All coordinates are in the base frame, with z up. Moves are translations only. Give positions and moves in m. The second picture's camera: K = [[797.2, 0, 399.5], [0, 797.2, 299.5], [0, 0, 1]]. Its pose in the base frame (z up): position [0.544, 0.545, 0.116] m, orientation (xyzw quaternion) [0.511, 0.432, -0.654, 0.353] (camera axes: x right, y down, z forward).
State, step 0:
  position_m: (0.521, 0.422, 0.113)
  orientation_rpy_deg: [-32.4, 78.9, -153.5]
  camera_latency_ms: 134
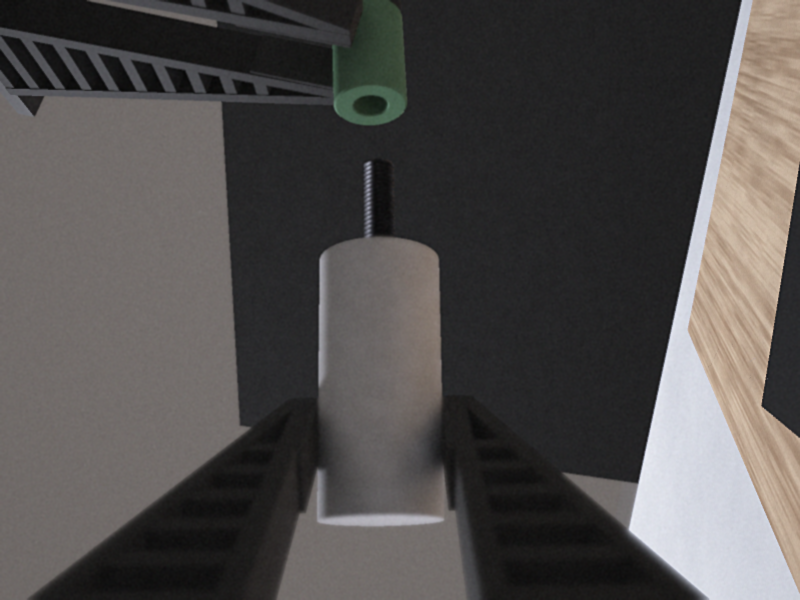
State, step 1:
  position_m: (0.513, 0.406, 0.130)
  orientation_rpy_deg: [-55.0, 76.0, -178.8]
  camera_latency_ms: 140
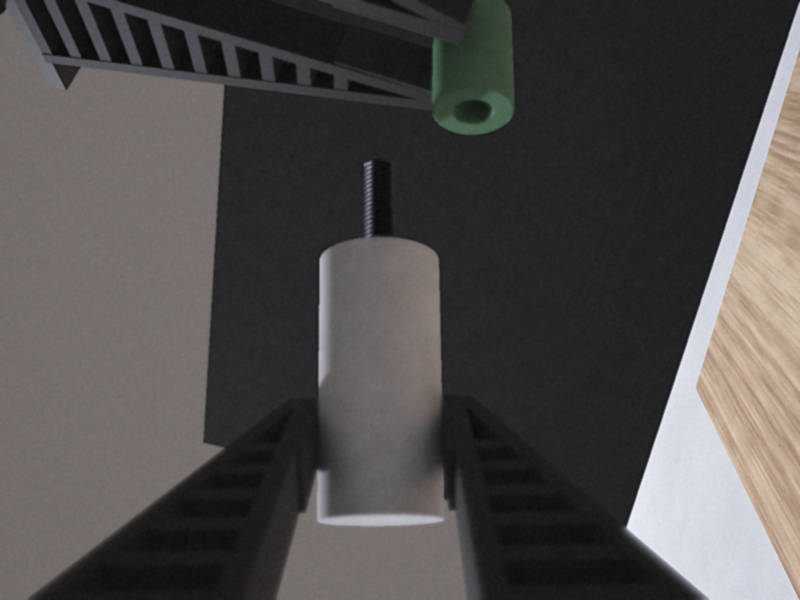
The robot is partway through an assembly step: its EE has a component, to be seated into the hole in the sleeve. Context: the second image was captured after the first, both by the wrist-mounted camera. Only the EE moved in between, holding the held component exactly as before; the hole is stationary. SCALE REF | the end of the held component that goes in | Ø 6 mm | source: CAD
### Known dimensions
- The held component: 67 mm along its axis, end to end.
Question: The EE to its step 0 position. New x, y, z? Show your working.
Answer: Now at (0.513, 0.406, 0.130)
Move by (0.008, 0.016, -0.017)
x: 0.513 + 0.008 = 0.521
y: 0.406 + 0.016 = 0.422
z: 0.130 - 0.017 = 0.113
Answer: (0.521, 0.422, 0.113)
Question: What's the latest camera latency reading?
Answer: 140 ms
